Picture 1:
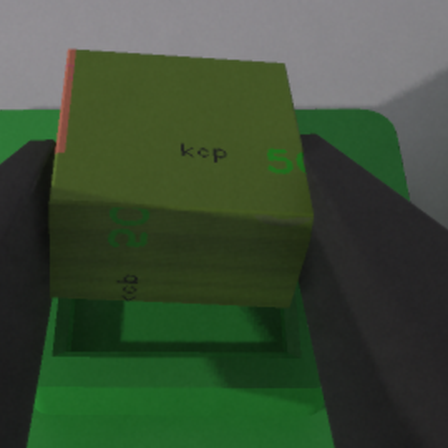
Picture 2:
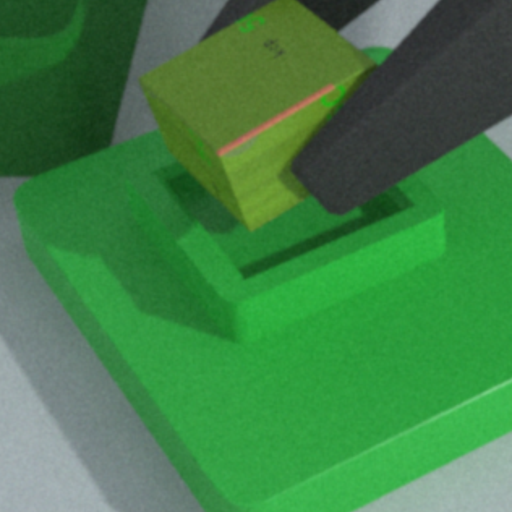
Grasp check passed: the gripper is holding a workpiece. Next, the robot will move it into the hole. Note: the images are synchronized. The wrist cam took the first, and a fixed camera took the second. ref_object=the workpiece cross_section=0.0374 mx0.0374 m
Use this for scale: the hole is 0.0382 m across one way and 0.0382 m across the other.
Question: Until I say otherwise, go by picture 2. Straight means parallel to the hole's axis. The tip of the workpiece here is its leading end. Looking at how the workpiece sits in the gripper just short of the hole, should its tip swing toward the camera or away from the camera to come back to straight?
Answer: Its tip should swing 2° away from the camera.
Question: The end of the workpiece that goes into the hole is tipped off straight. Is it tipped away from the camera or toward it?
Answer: toward
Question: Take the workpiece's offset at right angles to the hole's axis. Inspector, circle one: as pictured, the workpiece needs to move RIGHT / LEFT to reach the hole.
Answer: Left
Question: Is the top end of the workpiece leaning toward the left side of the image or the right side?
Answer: Left side
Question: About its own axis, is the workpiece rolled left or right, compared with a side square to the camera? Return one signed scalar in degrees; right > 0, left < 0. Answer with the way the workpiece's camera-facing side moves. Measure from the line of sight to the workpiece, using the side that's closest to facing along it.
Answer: 17
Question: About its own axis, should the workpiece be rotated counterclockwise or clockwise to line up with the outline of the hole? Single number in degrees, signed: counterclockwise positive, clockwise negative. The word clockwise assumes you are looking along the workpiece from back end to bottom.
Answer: -2
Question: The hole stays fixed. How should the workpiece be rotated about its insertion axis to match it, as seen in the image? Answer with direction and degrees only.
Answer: clockwise 2 degrees
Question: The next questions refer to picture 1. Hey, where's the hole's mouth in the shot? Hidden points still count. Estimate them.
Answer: (177, 252)
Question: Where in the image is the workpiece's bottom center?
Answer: (168, 219)
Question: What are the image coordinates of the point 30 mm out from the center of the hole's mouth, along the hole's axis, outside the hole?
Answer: (175, 147)
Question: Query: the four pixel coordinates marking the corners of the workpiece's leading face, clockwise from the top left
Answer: (69, 144), (262, 155), (285, 307), (53, 297)
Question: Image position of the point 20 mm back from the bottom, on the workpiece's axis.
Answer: (180, 128)
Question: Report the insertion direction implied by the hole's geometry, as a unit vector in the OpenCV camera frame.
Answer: [0.02, 0.60, 0.80]
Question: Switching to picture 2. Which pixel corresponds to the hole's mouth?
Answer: (281, 188)
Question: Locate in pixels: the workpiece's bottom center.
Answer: (283, 147)
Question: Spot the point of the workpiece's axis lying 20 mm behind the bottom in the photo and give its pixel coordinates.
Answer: (255, 73)
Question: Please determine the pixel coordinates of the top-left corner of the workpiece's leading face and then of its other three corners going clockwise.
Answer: (172, 153), (312, 71), (399, 141), (251, 231)
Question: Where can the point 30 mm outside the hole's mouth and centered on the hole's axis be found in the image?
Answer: (268, 77)
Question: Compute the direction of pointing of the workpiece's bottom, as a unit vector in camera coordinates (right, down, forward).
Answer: [0.22, 0.73, 0.65]
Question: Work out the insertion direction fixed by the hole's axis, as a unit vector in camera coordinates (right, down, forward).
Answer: [0.02, 0.74, 0.67]
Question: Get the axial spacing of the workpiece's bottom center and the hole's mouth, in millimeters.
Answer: 12.0 mm
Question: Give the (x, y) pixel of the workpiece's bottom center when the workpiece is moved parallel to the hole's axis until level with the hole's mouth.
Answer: (288, 190)
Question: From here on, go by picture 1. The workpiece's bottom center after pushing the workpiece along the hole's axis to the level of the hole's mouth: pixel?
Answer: (169, 256)
